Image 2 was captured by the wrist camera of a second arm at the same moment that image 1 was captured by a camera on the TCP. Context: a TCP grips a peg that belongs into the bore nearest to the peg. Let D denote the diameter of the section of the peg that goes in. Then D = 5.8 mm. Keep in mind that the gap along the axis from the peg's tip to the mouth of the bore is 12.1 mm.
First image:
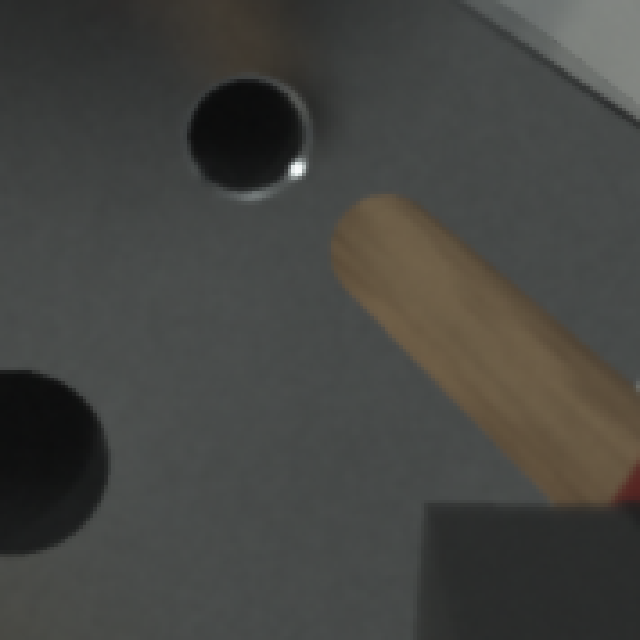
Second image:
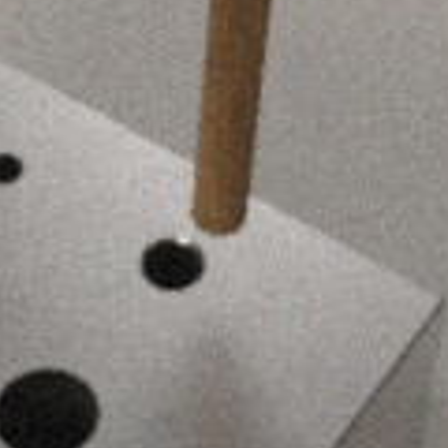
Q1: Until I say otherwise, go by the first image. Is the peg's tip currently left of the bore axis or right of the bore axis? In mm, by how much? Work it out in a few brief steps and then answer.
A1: Tip at (385, 249), bore at (247, 137)
Gap along the axis ≈ 12.1 mm
Pushed straight in, it lands at (331, 179)
Its miss has a component of 85.8 px right
Scale that way ≈ 17.92 px/mm
Offset = 85.8 / 17.92 = 4.8 mm
Final answer: right, 4.8 mm
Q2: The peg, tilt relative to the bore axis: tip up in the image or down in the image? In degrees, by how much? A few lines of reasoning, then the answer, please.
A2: Tip at (385, 249)
30 mm back along its center line: (607, 456)
If it were straight, that would be at (570, 487)
The difference has a component of 30.9 px up in the image
At about 23.62 px/mm, that's 30.9 / 23.62 = 1.3 mm
Its back end leans asin(1.3 / 30) = 2° that way, so its tip points down in the image
Final answer: down, 2°
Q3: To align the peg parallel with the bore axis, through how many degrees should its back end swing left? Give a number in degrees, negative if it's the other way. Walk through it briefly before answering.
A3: Tip at (385, 249)
30 mm back along its center line: (607, 456)
If it were straight, that would be at (570, 487)
The difference has a component of 35.5 px right
At about 24.73 px/mm, that's 35.5 / 24.73 = 1.4 mm
Its back end leans asin(1.4 / 30) = 3° that way, so its tip points left
Final answer: 3
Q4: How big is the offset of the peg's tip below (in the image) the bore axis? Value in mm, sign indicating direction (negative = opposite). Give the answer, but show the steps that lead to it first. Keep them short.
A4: Tip at (385, 249), bore at (247, 137)
Gap along the axis ≈ 12.1 mm
Pushed straight in, it lands at (331, 179)
Its miss has a component of 42.1 px down in the image
Scale that way ≈ 17.38 px/mm
Offset = 42.1 / 17.38 = 2.4 mm
Final answer: 2.4
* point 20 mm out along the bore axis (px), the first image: (329, 253)
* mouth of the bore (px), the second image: (172, 263)
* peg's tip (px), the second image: (218, 215)
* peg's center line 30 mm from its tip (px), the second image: (239, 12)
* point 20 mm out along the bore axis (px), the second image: (172, 149)
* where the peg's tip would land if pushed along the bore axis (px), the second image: (217, 282)
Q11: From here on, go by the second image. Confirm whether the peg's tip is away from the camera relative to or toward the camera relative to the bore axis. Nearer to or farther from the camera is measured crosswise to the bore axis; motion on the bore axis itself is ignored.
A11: toward
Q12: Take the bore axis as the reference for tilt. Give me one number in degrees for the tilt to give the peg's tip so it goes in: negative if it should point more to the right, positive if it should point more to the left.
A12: -3°
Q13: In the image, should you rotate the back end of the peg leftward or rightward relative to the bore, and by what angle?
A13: Leftward, 3°
